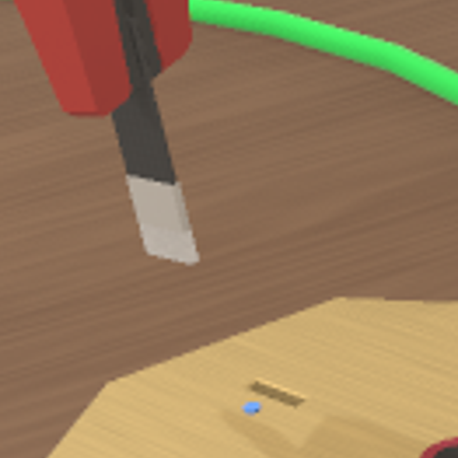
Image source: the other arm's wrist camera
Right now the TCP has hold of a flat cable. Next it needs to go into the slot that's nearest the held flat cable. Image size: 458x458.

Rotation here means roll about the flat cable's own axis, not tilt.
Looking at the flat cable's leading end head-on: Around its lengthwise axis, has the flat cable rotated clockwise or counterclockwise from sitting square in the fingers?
Counterclockwise
